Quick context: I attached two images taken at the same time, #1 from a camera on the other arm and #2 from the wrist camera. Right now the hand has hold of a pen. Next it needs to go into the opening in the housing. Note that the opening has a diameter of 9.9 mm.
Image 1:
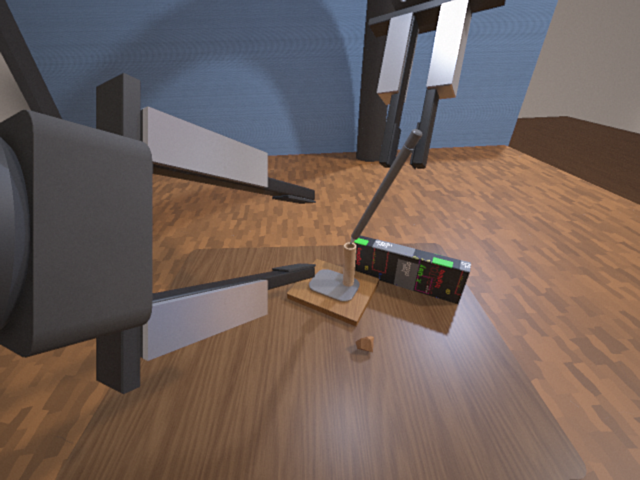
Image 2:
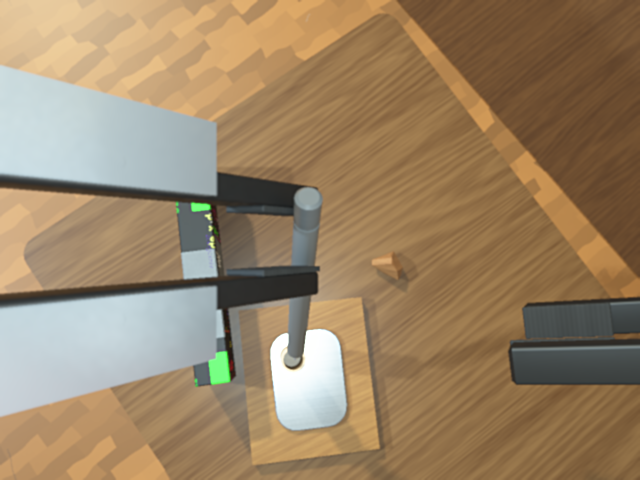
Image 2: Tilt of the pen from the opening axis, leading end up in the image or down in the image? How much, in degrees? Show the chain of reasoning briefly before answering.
Leading end at [295, 358]
50 mm back along its center line: [299, 313]
If it were straight, that would be at [299, 363]
The difference has a component of 49.3 px up in the image
At about 2.55 px/mm, that's 49.3 / 2.55 = 19.3 mm
Its back end leans asin(19.3 / 50) = 23° that way, so its leading end points down in the image
Final answer: 23 degrees down

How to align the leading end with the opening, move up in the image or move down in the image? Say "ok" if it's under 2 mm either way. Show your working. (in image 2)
Leading end at [295, 358], opening at [293, 359]
Gap along the axis ≈ 3.4 mm
Pushed straight in, it lands at [294, 358]
Its miss has a component of 1.3 px up in the image
Scale that way ≈ 2.13 px/mm
Offset = 1.3 / 2.13 = 0.6 mm
Final answer: ok

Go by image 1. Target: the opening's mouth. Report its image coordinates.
[350, 245]

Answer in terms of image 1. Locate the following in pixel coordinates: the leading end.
[350, 243]

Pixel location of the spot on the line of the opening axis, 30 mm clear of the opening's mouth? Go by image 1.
[351, 221]

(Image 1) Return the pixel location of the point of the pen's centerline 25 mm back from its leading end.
[360, 227]

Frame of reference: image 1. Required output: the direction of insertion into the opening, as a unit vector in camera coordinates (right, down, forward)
[0.02, 0.84, 0.54]

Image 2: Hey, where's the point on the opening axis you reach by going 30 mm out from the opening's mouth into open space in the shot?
[295, 362]

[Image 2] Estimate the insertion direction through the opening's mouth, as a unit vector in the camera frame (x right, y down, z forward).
[-0.07, 0.16, 0.99]

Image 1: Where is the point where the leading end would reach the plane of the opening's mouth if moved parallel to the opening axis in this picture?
[350, 246]
